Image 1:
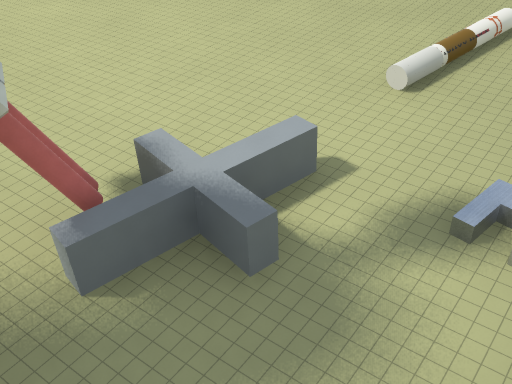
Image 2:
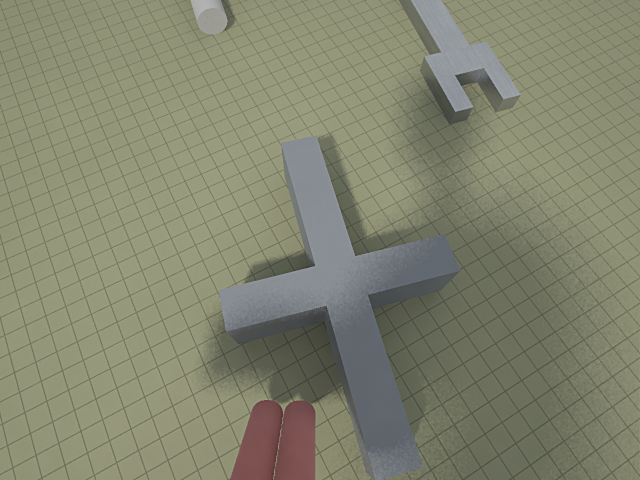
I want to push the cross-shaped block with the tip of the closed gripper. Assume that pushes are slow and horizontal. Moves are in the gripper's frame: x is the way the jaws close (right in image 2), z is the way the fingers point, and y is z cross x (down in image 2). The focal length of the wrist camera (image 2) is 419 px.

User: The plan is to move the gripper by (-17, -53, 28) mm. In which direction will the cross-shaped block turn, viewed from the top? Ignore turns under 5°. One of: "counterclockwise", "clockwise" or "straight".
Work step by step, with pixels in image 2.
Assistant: The push goes from (283, 411) to (249, 254).
In image 2, it goes mostly up.
The center of mass is at (339, 290).
The push's line passes left of the center of mass.
Pushing up, left of the center of mass, turns it clockwise.
Answer: clockwise

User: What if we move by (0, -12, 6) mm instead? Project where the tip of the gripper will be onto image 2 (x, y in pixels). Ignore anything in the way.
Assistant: (285, 372)

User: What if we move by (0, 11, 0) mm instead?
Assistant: (283, 441)

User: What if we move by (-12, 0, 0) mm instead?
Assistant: (251, 411)

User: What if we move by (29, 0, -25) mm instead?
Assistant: (376, 453)
